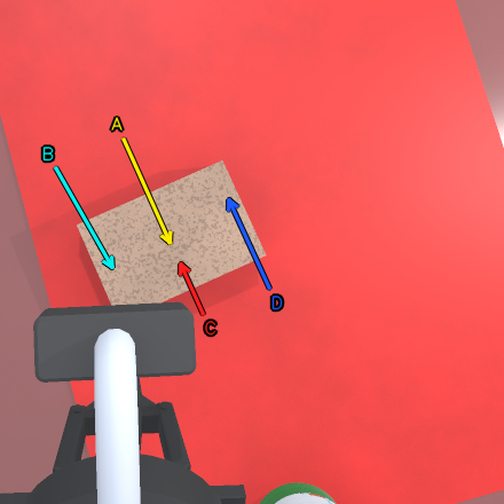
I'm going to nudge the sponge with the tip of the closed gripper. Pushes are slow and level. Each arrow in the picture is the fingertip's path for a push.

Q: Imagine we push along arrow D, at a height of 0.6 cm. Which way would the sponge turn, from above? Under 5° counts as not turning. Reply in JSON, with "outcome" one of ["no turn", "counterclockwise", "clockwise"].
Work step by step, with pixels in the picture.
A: The push goes from [269, 288] to [228, 199].
In the picture, it goes mostly up.
The center of mass is at [169, 239].
The push's line passes right of the center of mass.
Pushing up, right of the center of mass, turns it counterclockwise.
Answer: {"outcome": "counterclockwise"}
